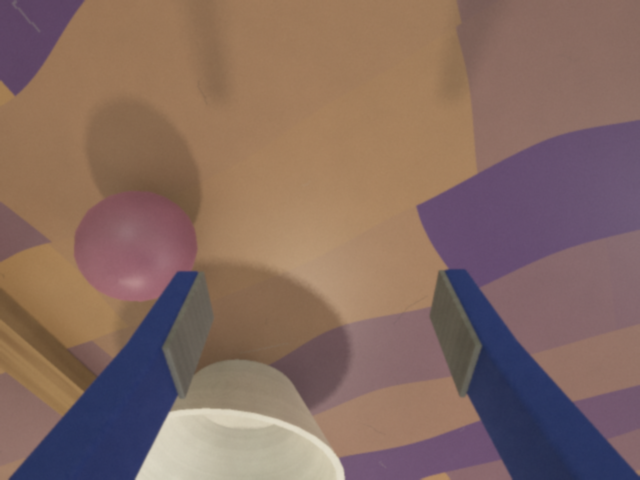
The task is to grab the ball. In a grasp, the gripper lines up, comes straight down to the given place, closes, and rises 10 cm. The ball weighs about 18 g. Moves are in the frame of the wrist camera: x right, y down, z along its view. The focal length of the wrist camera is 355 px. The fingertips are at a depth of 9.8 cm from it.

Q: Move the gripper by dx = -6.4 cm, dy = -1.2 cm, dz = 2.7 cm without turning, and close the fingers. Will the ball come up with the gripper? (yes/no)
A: yes

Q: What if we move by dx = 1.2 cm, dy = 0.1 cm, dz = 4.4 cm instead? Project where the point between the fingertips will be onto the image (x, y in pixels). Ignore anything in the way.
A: (350, 280)
